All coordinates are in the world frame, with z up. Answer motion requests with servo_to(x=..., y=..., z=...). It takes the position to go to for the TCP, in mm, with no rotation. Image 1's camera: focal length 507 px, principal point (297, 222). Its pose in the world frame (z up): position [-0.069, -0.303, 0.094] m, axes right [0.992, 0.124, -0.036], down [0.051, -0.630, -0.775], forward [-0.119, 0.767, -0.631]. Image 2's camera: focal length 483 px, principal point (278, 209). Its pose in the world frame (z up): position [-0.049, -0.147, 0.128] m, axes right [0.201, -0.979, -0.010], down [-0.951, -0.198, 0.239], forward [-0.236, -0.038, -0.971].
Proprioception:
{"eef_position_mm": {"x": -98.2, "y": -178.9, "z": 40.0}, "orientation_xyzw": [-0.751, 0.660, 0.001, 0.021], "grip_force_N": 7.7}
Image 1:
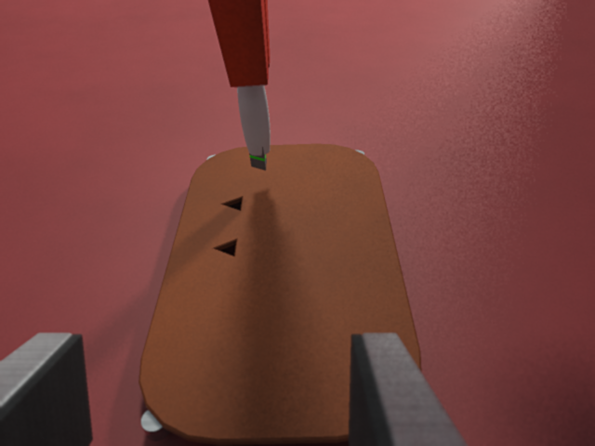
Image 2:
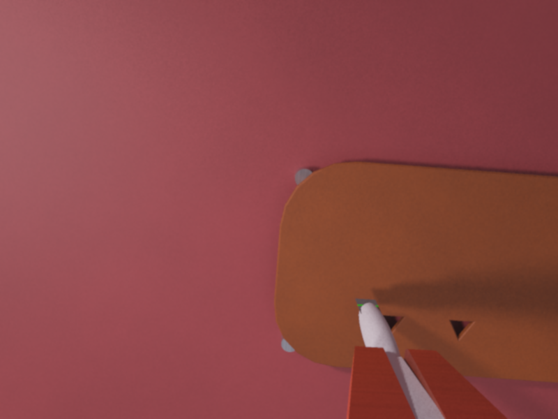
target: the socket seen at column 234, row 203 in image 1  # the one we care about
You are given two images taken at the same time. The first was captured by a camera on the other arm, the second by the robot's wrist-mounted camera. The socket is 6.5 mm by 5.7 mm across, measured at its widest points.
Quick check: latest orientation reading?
[-0.751, 0.660, 0.001, 0.021]
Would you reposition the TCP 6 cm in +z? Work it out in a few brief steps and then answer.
Now at {"x": -98.2, "y": -178.9, "z": 40.0}
Move by {"x": 0.0, "y": 0.0, "z": 60.0}
x: -98.2 + 0.0 = -98.2
y: -178.9 + 0.0 = -178.9
z: 40.0 + 60.0 = 100.0
Answer: servo_to(x=-98.2, y=-178.9, z=100.0)
